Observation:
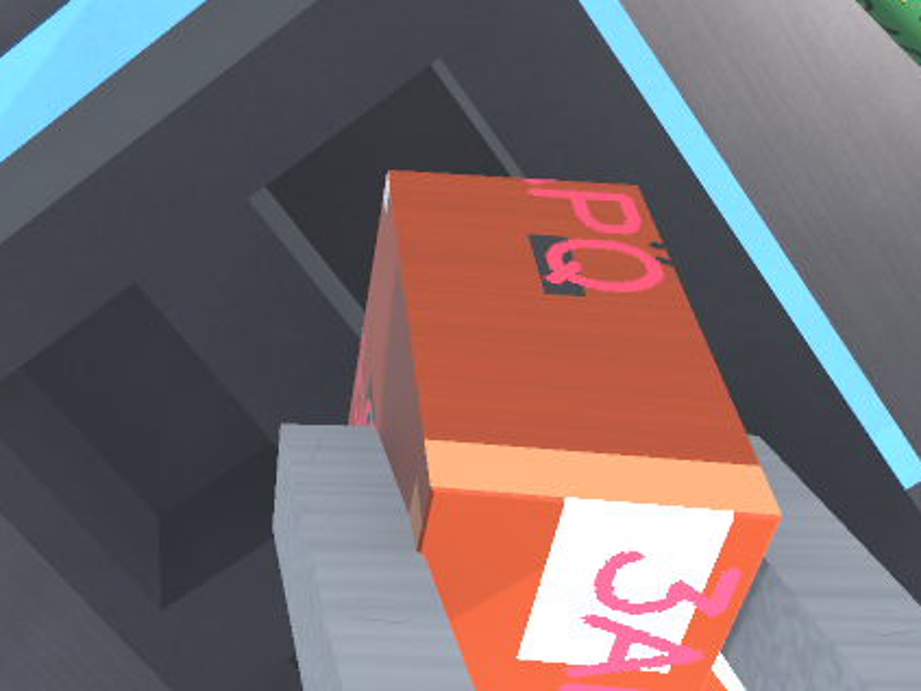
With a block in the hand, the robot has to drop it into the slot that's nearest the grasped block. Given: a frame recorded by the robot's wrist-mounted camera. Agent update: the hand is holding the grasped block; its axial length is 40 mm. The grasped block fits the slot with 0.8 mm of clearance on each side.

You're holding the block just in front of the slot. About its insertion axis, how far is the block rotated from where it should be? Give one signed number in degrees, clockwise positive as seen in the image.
+40°

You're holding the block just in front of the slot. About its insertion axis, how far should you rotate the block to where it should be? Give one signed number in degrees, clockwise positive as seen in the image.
-40°

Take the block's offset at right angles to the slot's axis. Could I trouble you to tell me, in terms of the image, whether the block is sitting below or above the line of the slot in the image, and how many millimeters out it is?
Below, 3 mm

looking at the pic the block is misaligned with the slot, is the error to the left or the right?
to the right

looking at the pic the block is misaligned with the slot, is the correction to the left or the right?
to the left

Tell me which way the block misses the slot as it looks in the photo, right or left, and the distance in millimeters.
Right, 2 millimeters

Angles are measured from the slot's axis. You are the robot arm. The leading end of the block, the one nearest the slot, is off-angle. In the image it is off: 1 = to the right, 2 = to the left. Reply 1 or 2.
1

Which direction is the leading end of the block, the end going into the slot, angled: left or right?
right

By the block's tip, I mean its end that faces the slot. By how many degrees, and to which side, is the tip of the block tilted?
6° to the right

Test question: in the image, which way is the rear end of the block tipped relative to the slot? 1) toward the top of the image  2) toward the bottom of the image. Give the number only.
2
